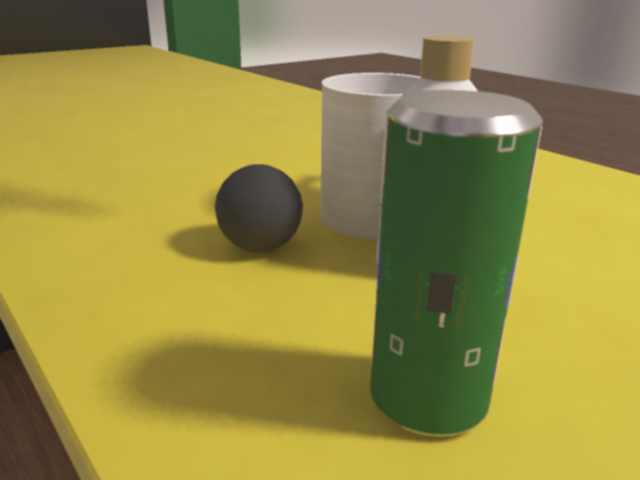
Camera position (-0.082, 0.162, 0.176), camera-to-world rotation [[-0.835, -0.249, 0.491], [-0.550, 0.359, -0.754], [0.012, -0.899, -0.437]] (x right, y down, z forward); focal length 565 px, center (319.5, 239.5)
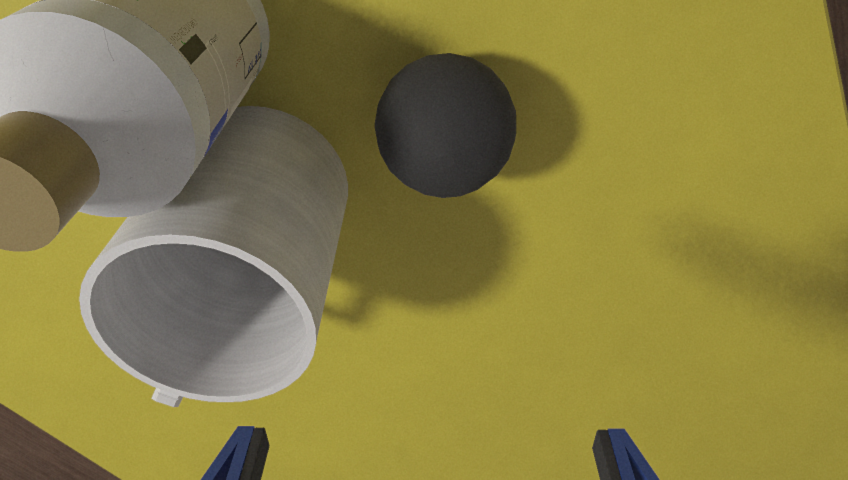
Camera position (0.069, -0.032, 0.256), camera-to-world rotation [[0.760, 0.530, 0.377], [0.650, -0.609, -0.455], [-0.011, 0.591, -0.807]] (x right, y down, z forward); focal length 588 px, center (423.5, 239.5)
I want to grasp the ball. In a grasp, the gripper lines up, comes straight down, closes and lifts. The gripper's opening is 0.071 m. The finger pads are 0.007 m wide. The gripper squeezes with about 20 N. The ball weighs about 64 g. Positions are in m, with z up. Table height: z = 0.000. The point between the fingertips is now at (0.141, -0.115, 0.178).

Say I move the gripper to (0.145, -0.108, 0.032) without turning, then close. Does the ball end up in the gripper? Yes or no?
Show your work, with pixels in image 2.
Open fingertips: (365, 130) and (536, 130)
Their height above the table: 0.032 m
Way in: clear.
The fingers overlap it by 0.027 m from their tips.
Width at the pads: 0.058 m
Once gripped, the pads press on it about 10° from head-on.
Weight: about 64 g
Center of mass: (445, 127), 0.001 m horizontally from the middle of where it's gripped
The pads can hold that.
Answer: Yes
